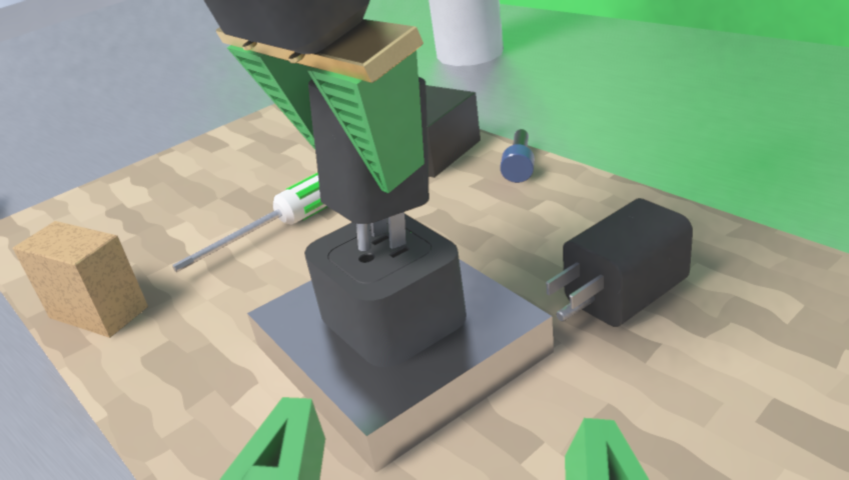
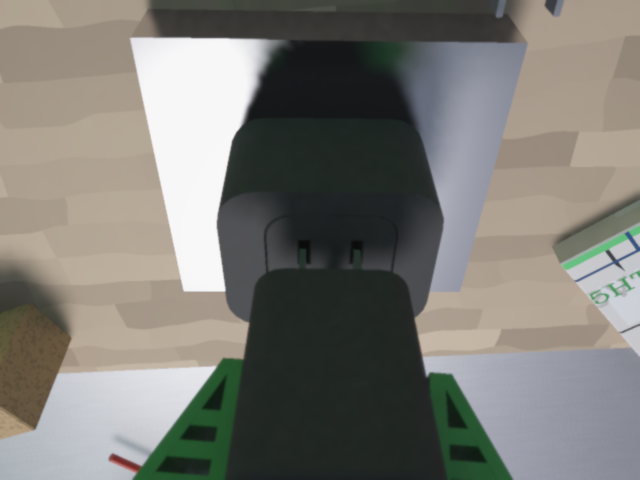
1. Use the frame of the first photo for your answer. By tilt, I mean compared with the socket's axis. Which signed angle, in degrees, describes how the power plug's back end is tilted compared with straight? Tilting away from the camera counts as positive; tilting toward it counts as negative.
+5°
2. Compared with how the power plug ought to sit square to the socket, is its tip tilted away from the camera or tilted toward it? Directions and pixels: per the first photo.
Toward it
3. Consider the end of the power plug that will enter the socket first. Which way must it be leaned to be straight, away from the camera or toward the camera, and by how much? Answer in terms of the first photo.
Away from the camera, 5°
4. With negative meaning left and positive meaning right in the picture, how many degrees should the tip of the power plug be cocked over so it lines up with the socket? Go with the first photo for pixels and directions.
7°
